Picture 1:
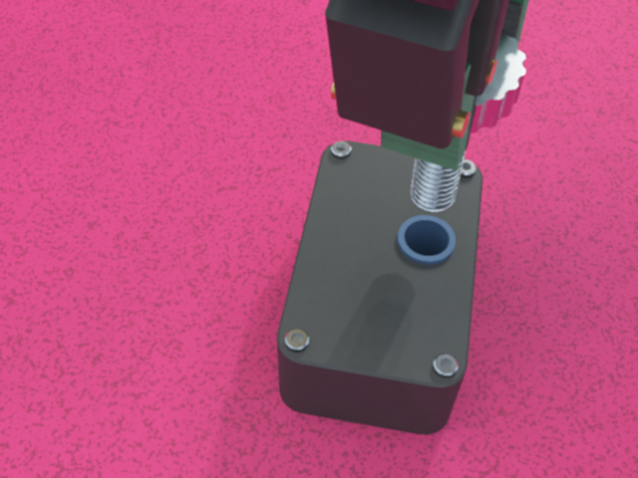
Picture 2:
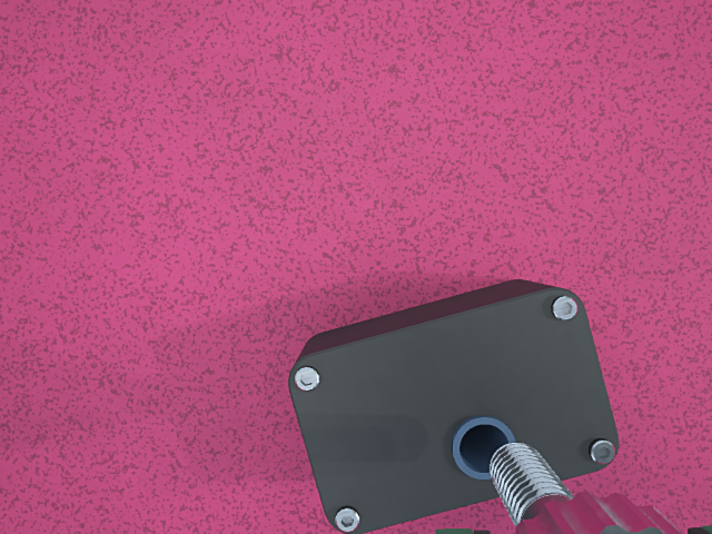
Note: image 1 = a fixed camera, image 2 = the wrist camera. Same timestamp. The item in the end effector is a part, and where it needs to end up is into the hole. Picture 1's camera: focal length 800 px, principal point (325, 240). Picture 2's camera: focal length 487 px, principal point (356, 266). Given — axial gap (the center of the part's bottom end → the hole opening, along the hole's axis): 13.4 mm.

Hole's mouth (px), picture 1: (426, 237)
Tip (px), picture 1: (432, 195)
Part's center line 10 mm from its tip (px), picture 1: (437, 170)
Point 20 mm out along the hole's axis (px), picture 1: (436, 190)
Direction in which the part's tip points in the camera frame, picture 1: [0.00, 0.58, 0.82]
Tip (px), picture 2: (515, 467)
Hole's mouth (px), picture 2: (484, 448)
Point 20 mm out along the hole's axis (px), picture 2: (509, 489)
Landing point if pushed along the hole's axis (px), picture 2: (498, 442)
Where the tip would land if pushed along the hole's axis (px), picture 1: (426, 226)
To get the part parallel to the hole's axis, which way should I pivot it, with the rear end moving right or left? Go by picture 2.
Right
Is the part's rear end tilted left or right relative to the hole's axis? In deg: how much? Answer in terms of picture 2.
Left, 2°
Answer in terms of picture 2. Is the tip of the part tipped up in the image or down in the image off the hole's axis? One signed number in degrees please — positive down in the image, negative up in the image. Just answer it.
1
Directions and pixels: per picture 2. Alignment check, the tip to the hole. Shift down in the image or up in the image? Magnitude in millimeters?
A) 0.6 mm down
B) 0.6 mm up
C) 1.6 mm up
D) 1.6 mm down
D
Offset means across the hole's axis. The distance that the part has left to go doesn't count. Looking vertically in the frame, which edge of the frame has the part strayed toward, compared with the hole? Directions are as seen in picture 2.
The top edge
